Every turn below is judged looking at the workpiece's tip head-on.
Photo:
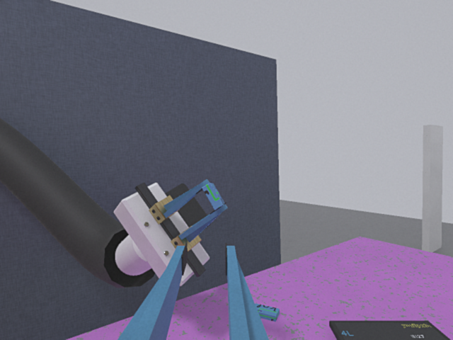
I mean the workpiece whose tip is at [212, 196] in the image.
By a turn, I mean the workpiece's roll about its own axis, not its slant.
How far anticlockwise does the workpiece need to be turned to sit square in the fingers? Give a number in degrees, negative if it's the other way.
6
